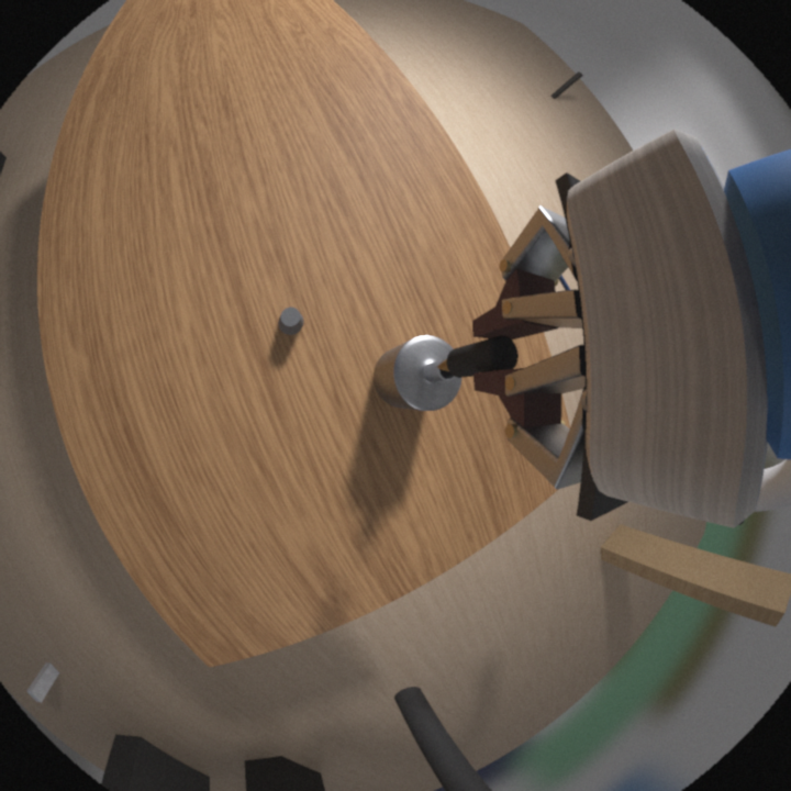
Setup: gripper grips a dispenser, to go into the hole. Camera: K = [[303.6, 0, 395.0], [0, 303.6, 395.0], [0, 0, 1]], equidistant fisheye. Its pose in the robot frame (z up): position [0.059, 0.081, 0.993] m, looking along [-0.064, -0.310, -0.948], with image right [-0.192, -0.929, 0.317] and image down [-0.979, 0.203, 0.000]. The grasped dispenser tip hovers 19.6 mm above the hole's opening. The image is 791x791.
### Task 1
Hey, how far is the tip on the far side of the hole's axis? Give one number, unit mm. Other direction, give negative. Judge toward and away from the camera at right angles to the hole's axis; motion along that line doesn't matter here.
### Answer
-16
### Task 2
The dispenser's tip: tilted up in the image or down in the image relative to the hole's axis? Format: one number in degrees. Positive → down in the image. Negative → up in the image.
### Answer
0.4
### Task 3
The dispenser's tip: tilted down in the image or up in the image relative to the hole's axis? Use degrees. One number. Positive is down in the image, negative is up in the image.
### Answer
0.4
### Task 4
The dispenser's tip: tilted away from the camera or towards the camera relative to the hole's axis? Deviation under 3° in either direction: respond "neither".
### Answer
neither
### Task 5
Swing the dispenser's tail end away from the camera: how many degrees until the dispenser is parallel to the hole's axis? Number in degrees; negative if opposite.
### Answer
-0.1
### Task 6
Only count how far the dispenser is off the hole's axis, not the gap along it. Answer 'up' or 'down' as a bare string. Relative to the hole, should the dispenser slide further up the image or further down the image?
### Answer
down
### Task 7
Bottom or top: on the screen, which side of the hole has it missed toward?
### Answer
top
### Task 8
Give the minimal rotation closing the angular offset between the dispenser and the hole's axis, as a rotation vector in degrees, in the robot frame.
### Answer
[0, 0, 0]
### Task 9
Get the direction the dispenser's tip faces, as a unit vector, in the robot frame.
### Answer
[-0.01, 0.00, -1.00]
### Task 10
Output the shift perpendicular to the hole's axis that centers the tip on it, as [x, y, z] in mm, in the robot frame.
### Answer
[-3.1, -15.7, 0.0]
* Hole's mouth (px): [447, 370]
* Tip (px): [439, 366]
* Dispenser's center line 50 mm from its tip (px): [493, 355]
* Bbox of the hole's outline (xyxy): [439, 361, 455, 379]
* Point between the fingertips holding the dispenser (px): [492, 356]
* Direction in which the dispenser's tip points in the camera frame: [-0.32, 0.01, 0.95]
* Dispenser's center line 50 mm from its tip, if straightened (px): [493, 356]
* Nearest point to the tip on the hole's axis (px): [463, 367]
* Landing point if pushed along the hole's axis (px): [424, 369]
